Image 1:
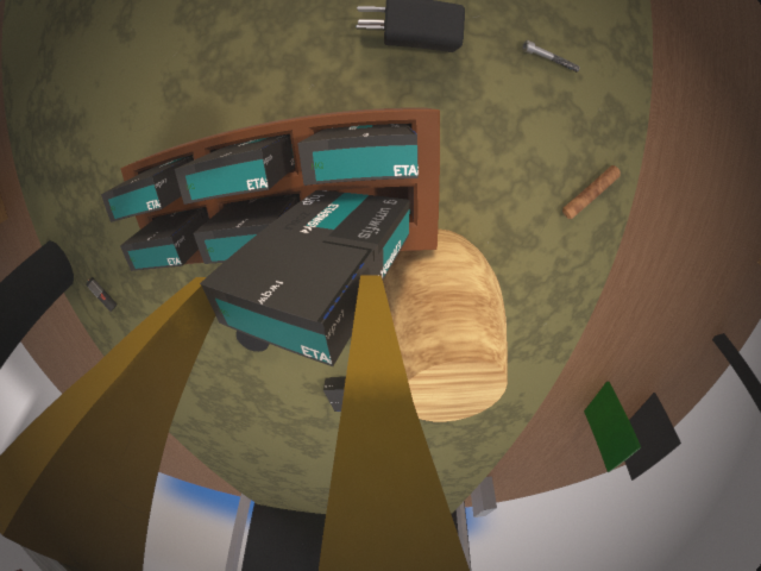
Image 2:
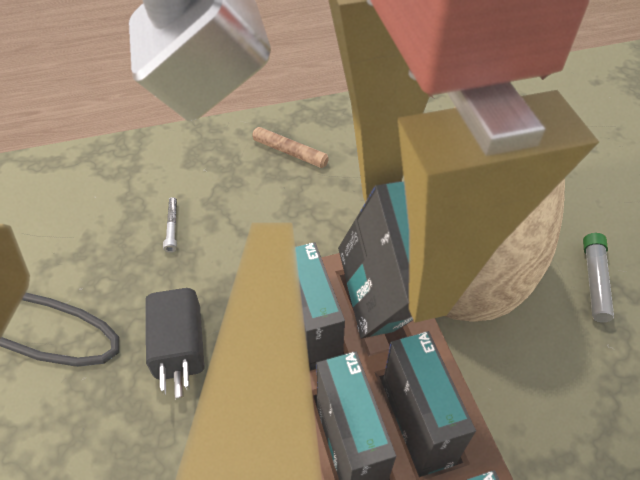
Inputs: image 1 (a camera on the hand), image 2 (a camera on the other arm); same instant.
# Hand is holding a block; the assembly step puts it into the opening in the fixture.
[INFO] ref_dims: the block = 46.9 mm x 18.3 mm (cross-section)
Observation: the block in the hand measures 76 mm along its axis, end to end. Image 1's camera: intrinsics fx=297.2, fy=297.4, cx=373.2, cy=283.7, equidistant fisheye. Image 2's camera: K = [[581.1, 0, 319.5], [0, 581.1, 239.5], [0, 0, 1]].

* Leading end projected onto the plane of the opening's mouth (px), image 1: (363, 197)
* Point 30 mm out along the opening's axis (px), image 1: (365, 230)
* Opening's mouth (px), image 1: (368, 207)
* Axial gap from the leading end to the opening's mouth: 22 mm
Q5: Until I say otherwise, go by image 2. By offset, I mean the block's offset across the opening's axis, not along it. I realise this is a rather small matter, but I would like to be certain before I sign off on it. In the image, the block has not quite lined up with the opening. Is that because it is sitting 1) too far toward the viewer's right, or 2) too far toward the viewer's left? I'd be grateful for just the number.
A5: 2
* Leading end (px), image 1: (361, 211)
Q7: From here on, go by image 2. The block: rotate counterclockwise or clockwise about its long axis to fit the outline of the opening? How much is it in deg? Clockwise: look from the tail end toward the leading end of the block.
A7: Counterclockwise, 2 degrees
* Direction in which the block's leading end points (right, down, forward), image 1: [0.36, -0.60, 0.71]
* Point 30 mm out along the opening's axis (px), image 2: (377, 273)
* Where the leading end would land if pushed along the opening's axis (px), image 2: (363, 311)
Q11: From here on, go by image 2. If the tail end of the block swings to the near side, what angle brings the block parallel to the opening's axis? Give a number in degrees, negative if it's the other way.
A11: -17
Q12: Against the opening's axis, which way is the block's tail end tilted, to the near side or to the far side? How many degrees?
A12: Near side, 17 degrees
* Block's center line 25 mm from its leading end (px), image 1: (336, 237)
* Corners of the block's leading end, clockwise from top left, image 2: (337, 248), (371, 242), (395, 331), (360, 338)
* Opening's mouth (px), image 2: (373, 305)
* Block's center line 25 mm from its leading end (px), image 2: (379, 275)
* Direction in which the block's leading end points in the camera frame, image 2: [-0.16, 0.33, 0.93]
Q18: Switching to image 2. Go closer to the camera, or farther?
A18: Farther.
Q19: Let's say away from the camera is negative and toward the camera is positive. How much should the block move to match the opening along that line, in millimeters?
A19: -4 mm
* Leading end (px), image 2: (366, 289)
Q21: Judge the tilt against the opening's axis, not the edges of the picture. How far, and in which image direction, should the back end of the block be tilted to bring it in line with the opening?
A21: 12° to the left
